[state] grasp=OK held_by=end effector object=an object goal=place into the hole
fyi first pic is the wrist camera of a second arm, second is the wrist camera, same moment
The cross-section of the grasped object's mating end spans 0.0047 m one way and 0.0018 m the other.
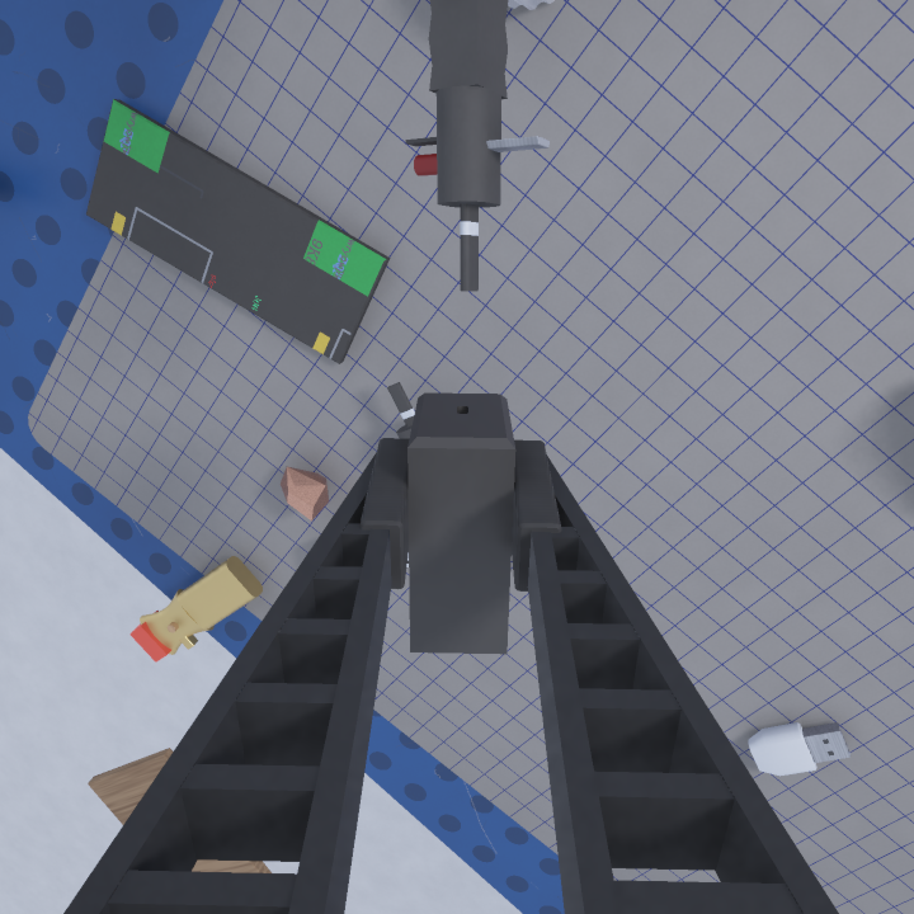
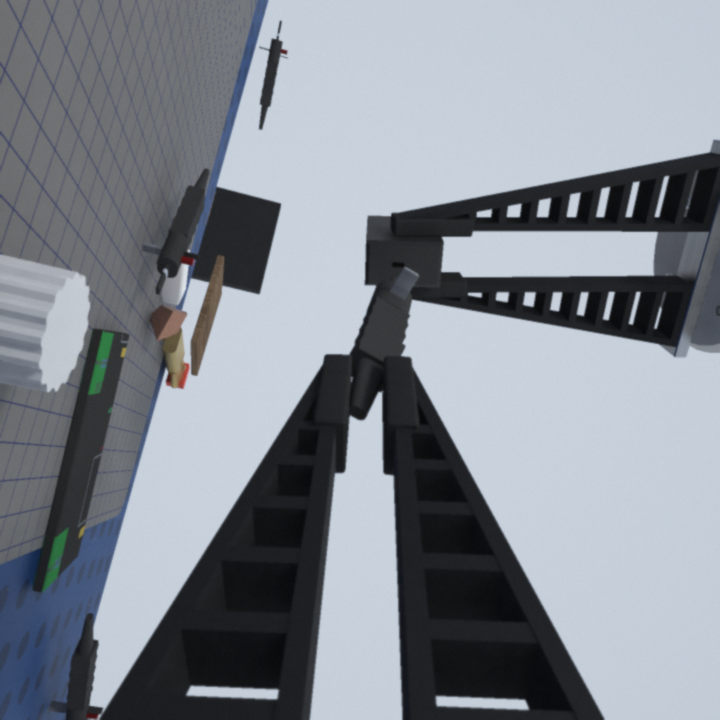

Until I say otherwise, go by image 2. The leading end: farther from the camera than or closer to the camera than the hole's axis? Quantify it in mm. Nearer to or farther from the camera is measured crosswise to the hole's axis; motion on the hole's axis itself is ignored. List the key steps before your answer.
Image 2: leading end at (397, 281), hole at (398, 264)
Image 1: leading end at (469, 291), hole at (462, 409)
Let g be the gap along the axis, d the offset away from image 2's camera, and s the offset to the right in image 2
s ≈ -0.7 mm
In image 2 it looks 5.5 mm out along the axis: 0.3 g + 0.95 d = 5.5
In image 1 it looks 20.5 mm out along the axis: 0.95 g - 0.04 d - 0.3 s = 20.5
Solving: g = 21.3 mm, d = -0.9 mm
=> Closer, 0.9 mm

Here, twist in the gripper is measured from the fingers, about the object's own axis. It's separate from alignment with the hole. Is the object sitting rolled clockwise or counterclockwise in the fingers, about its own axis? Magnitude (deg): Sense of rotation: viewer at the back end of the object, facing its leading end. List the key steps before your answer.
Across its leading end, its midline runs from (391, 277) to (403, 284)
Square in the fingers, that would run from (390, 280) to (404, 281)
So it's rolled about 27° clockwise
=> Clockwise, 27 degrees

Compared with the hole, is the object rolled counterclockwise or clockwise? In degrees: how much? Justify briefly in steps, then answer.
Across its leading end, its midline runs from (391, 277) to (403, 284)
Matched to the hole, that would run from (390, 280) to (404, 281)
So it's rolled about 27° clockwise
=> Clockwise, 27 degrees
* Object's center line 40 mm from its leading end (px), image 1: (469, 36)
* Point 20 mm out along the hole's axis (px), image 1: (464, 299)
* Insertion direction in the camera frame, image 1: [-0.01, 0.93, 0.36]
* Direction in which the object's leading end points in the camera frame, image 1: [0.01, 0.97, 0.23]
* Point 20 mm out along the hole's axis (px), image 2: (399, 282)
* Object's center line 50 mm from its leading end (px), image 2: (378, 344)
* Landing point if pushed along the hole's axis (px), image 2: (395, 262)
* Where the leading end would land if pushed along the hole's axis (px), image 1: (467, 408)

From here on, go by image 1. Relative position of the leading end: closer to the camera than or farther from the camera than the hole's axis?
Farther

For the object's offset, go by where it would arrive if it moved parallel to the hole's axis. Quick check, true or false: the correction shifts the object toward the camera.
True
